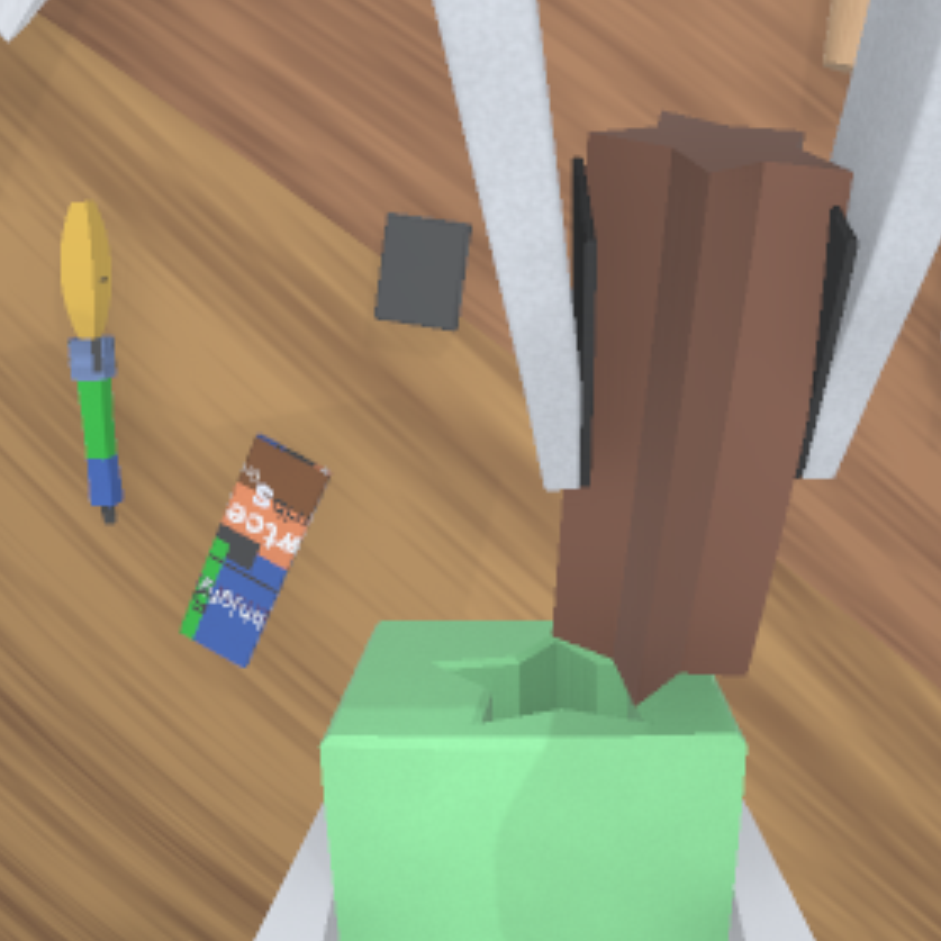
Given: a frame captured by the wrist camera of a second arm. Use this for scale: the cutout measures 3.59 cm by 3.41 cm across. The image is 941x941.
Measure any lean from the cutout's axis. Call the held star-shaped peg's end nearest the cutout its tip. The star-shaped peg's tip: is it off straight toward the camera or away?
Away, by 23°.
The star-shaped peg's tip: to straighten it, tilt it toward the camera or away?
Toward, by 23°.
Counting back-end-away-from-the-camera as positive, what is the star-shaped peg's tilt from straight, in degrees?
-23 degrees
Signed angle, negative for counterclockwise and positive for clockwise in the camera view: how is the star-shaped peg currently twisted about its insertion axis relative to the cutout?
-21°
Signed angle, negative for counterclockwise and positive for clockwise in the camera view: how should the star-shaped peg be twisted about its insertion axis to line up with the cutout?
21°
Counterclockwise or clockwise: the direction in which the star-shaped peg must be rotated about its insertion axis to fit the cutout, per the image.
clockwise
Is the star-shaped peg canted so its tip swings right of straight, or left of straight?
Left
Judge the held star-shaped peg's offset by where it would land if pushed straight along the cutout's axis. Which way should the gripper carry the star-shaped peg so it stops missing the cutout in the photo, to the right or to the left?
It should carry it to the left.
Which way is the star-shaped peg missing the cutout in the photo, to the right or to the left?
It's missing it to the right.
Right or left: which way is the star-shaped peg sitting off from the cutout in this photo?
right
